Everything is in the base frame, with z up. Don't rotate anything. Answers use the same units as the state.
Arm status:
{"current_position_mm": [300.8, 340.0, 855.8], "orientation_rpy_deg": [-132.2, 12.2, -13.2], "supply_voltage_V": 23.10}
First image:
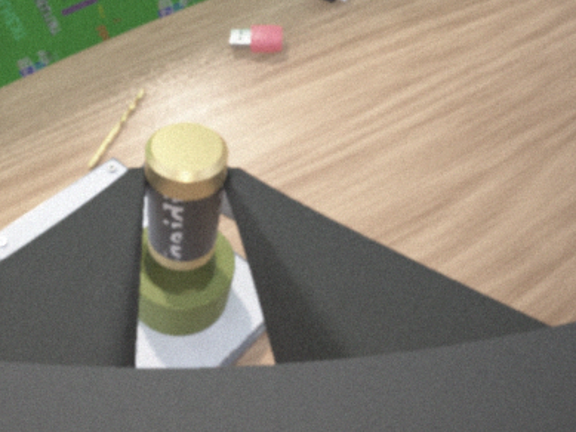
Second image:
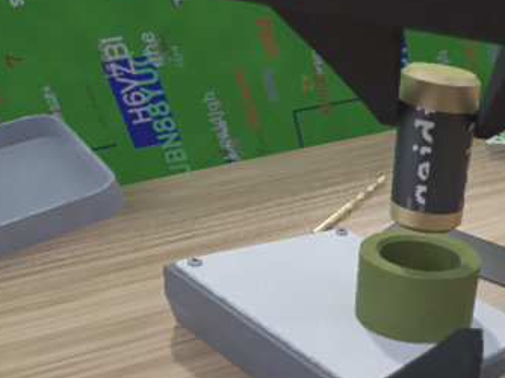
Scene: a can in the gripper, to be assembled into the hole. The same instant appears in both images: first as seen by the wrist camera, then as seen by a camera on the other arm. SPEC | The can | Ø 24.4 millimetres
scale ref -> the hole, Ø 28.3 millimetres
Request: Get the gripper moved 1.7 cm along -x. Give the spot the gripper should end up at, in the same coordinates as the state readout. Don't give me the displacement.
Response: [283.8, 340.0, 855.8]
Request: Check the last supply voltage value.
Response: 23.10 V
